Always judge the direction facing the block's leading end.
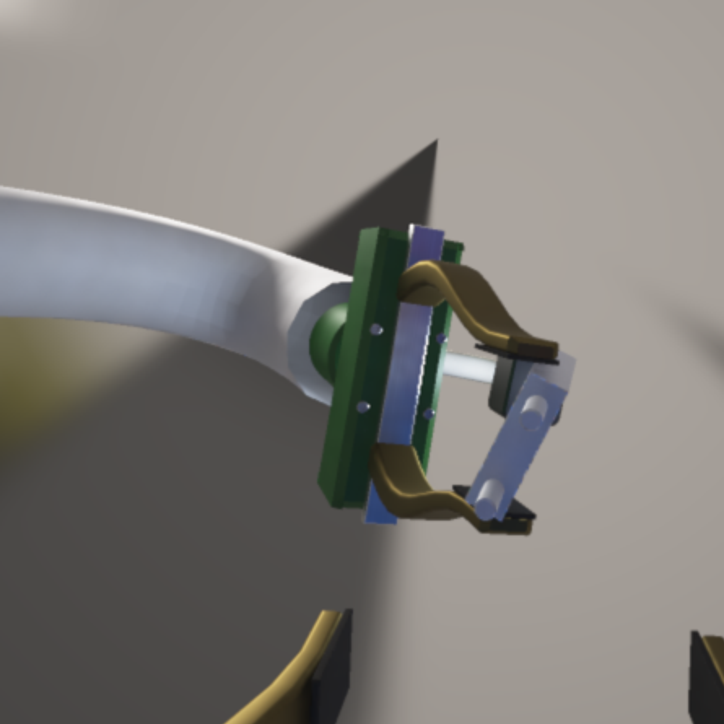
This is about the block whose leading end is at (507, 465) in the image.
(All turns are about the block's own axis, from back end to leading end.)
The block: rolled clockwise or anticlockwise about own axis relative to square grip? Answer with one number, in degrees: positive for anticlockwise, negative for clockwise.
-19
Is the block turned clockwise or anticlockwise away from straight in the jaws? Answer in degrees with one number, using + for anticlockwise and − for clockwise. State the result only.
-19
